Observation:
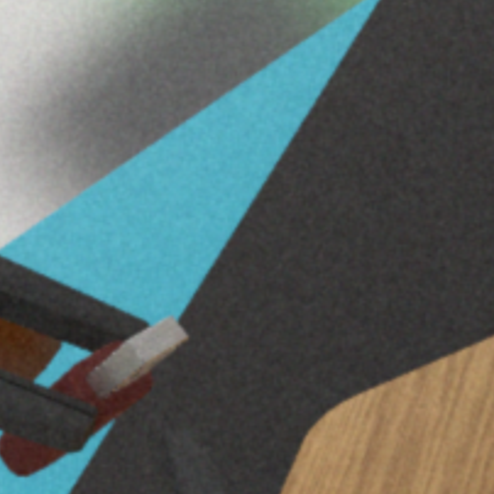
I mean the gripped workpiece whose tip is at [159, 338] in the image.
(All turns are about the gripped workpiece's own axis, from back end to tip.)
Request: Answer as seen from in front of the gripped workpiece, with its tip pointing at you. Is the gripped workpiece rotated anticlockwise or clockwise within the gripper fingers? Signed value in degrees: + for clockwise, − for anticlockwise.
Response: 18
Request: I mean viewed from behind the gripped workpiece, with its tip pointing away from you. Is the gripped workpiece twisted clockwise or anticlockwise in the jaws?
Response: anticlockwise
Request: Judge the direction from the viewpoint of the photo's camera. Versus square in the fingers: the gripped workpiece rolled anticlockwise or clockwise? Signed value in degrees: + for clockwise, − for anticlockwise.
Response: 18
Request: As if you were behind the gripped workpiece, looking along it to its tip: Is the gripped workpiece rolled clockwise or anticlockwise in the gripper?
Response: anticlockwise
